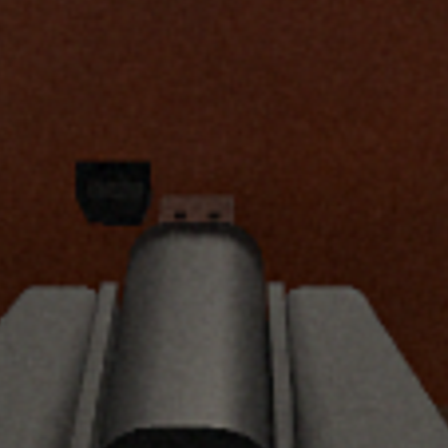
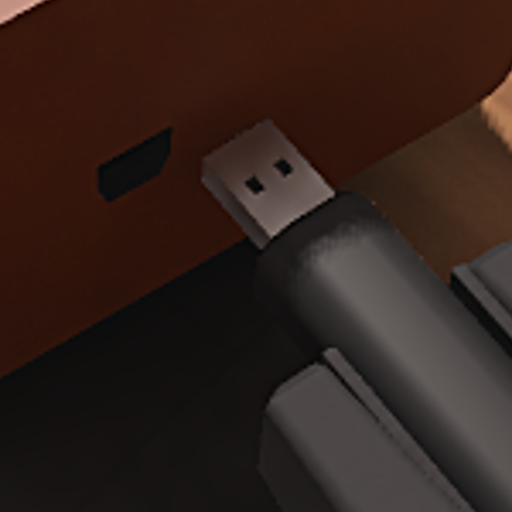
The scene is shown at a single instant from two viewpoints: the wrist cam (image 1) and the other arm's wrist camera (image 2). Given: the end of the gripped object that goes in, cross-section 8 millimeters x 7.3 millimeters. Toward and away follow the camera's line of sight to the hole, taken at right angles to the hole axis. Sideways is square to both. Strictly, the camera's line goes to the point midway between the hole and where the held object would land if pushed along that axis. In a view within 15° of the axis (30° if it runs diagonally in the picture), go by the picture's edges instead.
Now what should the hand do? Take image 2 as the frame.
Swing the gripped object's tail end 2 deg to the left, pivoting on its tip. Shift the gripped object 8 mm to the left and 6 mm nearer to the camera. Then push it straight in.
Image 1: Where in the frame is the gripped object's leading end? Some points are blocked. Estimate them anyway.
[198, 225]
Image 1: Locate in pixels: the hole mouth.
[113, 193]
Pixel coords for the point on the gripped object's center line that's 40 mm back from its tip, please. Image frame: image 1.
[188, 423]
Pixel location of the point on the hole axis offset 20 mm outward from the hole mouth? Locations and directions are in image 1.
[88, 272]
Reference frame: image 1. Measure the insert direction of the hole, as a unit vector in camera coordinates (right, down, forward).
[0.04, -0.38, 0.92]
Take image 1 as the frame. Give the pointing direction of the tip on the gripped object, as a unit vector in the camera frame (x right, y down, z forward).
[0.00, -0.38, 0.92]
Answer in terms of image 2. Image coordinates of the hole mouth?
[134, 167]
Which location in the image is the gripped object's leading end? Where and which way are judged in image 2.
[233, 155]
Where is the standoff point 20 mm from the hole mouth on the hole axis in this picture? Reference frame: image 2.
[248, 317]
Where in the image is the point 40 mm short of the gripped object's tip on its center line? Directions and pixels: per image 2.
[487, 451]
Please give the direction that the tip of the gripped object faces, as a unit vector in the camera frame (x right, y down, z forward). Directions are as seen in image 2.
[-0.57, -0.73, 0.38]
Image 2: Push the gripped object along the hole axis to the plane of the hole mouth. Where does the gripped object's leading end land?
[216, 134]
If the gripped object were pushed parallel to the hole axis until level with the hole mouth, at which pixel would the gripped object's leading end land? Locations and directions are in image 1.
[200, 214]
